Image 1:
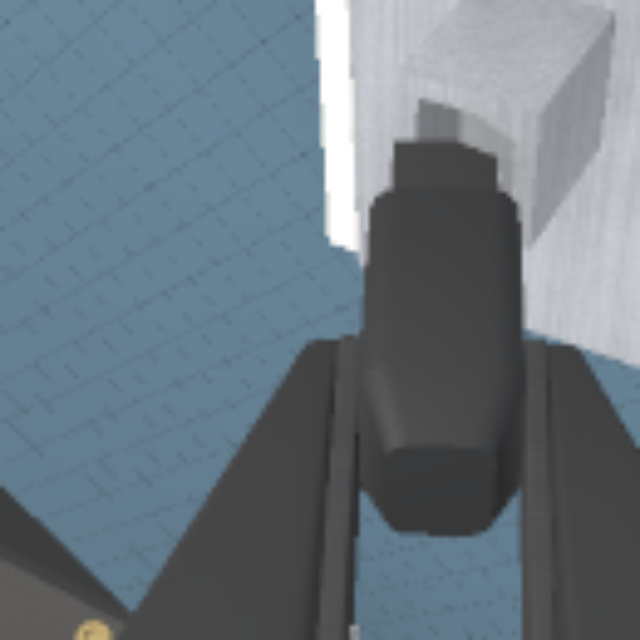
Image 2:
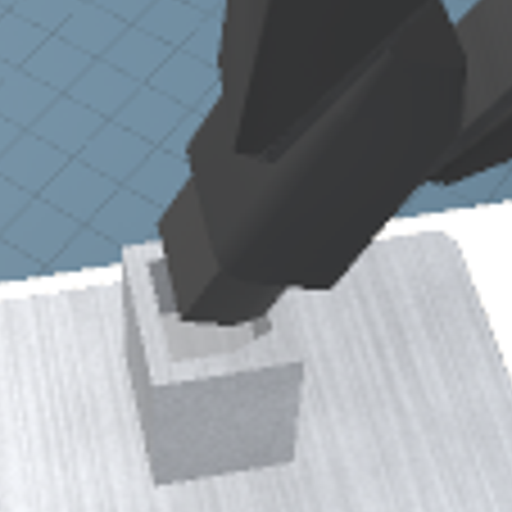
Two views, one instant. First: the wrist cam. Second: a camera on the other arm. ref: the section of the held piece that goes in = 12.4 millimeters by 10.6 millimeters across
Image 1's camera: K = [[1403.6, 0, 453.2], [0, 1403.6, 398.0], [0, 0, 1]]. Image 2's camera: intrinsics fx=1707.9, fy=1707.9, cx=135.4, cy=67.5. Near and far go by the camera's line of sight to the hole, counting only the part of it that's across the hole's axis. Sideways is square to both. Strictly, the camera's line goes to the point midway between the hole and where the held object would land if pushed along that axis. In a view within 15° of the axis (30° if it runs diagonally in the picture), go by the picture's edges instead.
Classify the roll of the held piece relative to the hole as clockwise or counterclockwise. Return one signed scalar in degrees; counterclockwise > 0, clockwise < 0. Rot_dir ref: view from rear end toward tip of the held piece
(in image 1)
0
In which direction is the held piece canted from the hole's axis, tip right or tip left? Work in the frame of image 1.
left
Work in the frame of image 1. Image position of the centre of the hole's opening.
[464, 163]
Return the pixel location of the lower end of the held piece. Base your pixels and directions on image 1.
[445, 188]
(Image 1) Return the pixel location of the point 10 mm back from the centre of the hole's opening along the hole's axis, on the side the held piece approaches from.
[422, 216]
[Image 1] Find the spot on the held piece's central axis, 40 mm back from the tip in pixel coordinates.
[440, 486]
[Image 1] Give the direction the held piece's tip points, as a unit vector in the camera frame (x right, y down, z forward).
[0.01, -0.73, 0.68]
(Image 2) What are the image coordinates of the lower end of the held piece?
[211, 277]
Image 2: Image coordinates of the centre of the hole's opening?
[210, 302]
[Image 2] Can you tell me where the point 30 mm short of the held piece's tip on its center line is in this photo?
[352, 92]
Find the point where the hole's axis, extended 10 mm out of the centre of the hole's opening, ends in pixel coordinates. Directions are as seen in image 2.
[213, 247]
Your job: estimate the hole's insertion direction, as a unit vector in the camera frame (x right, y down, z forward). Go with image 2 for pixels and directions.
[0.01, 0.67, 0.74]
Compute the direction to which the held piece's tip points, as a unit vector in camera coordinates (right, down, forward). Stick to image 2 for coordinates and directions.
[-0.41, 0.66, 0.63]
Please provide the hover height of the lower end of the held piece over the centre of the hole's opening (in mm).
4.7 mm
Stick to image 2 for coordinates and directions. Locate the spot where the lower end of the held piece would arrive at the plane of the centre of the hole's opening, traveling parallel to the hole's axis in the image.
[210, 302]
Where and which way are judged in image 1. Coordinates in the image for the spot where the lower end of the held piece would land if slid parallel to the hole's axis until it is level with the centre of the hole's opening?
[464, 163]
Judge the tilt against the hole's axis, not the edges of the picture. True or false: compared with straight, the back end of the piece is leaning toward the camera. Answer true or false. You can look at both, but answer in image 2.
false
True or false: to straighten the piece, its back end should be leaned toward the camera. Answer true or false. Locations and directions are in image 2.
true
